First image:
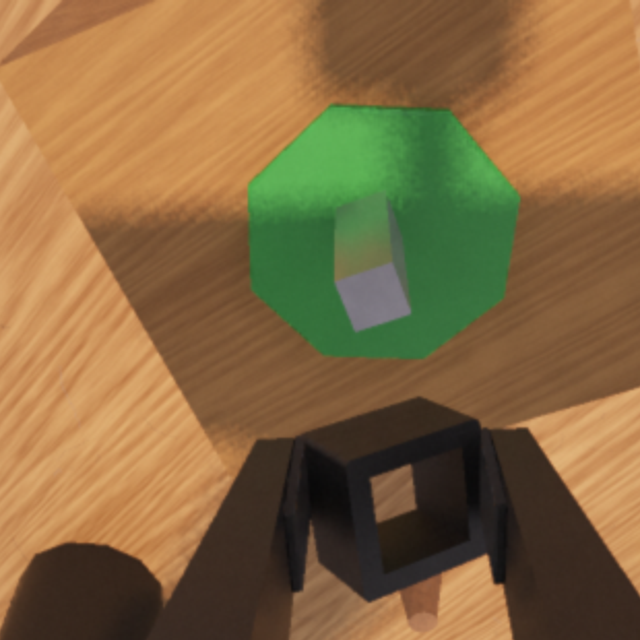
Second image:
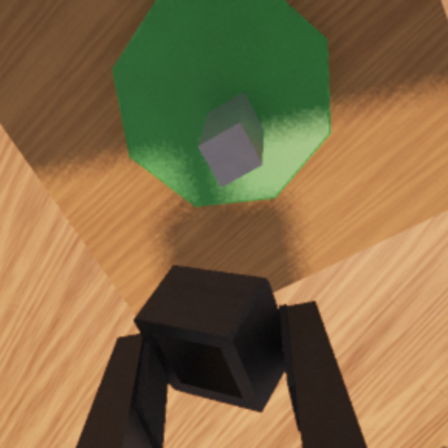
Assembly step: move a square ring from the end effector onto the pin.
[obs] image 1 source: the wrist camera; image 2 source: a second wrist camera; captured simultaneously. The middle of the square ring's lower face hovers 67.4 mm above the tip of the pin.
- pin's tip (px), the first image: [373, 298]
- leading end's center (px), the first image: [370, 480]
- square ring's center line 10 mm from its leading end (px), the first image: [409, 502]
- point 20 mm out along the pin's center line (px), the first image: [376, 350]
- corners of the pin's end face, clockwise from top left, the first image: [334, 281], [392, 262], [411, 313], [355, 332]
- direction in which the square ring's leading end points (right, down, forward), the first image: [-0.49, -0.30, 0.82]
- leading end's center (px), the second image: [234, 310]
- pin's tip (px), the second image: [230, 155]
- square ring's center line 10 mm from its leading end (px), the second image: [207, 352]
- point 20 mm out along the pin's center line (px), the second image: [226, 181]
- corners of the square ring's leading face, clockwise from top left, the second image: [171, 263], [268, 276], [296, 356], [206, 337]
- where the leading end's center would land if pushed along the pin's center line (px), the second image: [244, 186]
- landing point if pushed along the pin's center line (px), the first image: [361, 259]
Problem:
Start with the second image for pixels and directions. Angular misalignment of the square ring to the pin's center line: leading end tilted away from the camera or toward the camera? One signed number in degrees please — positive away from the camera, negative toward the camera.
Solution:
-27
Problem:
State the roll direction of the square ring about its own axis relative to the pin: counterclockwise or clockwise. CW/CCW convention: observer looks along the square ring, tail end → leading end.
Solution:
clockwise
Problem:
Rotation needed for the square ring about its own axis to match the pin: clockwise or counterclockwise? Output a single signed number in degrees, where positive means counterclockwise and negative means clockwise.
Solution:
17
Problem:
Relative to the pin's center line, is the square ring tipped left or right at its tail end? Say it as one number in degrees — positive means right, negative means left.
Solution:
-22
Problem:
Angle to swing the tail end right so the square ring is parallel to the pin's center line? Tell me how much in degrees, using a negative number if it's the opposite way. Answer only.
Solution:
22
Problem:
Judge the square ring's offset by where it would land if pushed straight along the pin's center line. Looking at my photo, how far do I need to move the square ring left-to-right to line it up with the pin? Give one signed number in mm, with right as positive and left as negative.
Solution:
-4.5 mm
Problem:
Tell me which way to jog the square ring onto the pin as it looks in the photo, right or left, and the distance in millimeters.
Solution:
Left, 4.5 millimeters
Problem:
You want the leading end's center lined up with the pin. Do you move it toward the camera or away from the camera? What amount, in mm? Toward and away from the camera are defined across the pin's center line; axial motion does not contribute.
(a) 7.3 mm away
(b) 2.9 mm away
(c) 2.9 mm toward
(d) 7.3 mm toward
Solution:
d
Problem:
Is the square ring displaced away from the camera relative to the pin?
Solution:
Yes
